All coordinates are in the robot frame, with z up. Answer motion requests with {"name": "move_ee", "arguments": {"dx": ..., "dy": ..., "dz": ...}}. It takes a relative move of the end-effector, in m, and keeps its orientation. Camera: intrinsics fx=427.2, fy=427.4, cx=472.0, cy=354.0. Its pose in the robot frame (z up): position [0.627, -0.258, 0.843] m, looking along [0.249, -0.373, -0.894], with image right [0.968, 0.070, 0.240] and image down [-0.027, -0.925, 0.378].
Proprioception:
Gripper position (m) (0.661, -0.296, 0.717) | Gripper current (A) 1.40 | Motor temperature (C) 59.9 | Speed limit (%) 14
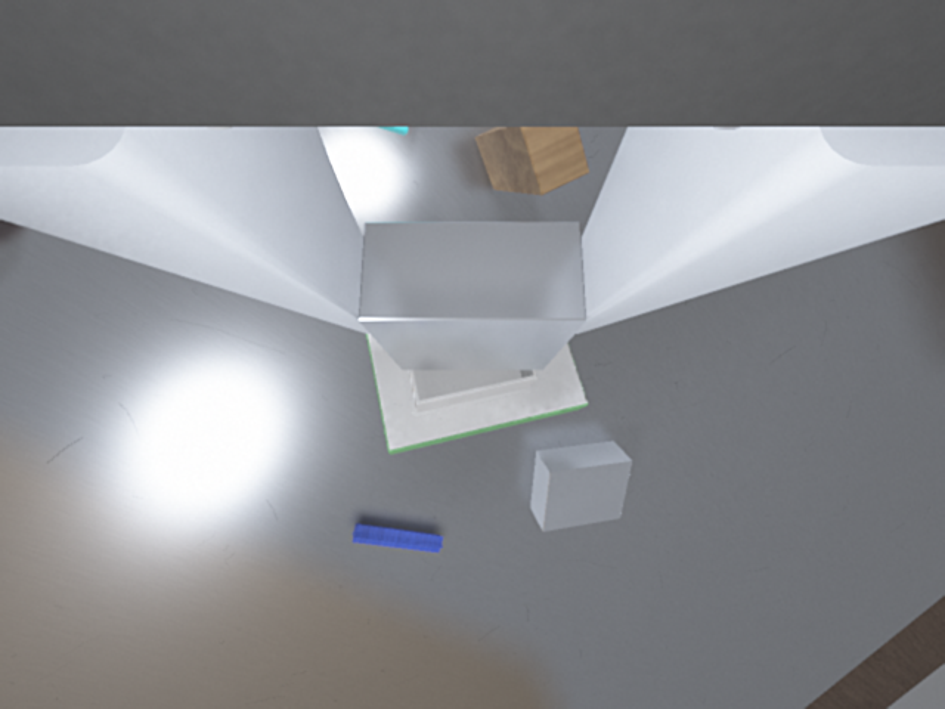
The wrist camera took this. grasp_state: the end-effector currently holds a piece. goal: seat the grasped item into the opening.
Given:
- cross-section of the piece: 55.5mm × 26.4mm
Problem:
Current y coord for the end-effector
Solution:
-0.296 m
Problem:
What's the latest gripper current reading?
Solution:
1.40 A
